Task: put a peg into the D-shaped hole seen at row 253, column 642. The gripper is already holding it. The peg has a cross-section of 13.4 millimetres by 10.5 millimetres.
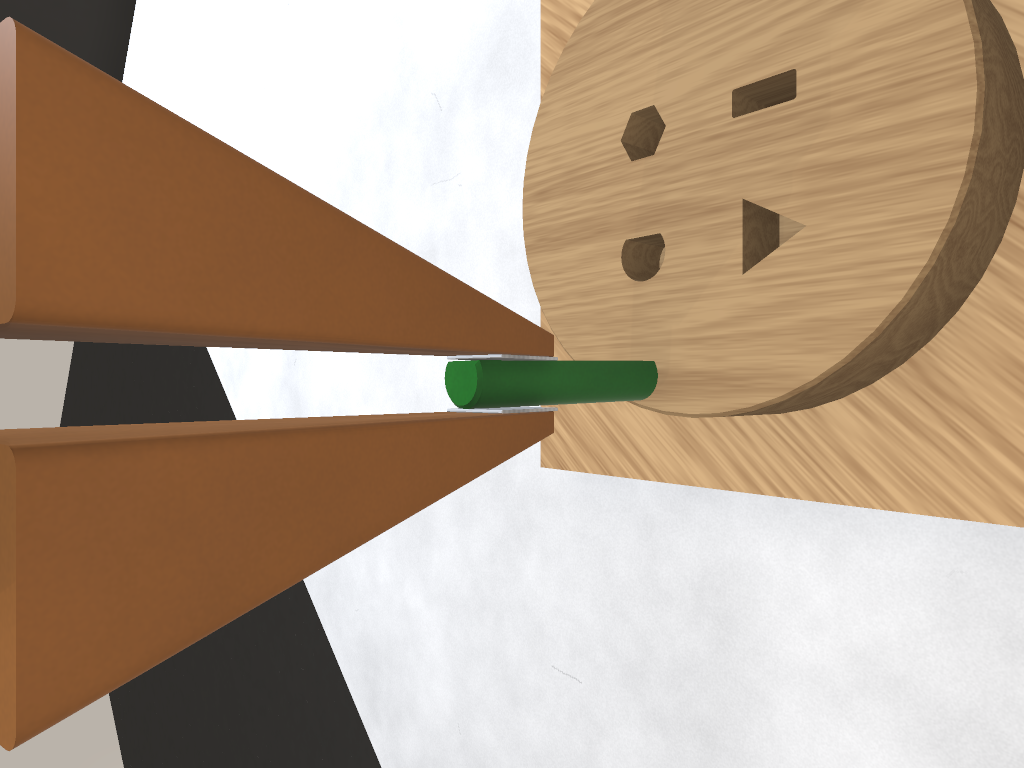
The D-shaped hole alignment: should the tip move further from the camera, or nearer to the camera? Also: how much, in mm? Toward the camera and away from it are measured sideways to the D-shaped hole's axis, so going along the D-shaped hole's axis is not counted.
Further, 7 mm
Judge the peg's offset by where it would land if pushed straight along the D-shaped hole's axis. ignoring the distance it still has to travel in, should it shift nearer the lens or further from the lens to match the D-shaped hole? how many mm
further from the lens, 7 mm
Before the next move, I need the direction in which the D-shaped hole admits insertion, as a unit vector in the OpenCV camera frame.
[0.75, 0.00, 0.66]
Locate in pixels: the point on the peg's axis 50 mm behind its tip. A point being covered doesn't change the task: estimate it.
[496, 377]
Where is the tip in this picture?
[639, 375]
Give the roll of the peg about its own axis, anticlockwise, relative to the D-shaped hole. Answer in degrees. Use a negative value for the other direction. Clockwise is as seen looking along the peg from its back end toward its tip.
0.0
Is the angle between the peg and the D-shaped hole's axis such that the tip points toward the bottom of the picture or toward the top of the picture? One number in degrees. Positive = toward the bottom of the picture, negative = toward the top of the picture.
-1.1
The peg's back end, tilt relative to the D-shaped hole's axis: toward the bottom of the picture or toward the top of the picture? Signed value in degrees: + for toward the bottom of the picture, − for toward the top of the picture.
+1.1
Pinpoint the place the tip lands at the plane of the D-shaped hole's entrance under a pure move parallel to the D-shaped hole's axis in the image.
[648, 375]
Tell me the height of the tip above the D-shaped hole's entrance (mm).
4 mm
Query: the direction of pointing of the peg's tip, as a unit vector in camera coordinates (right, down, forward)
[0.76, -0.02, 0.65]
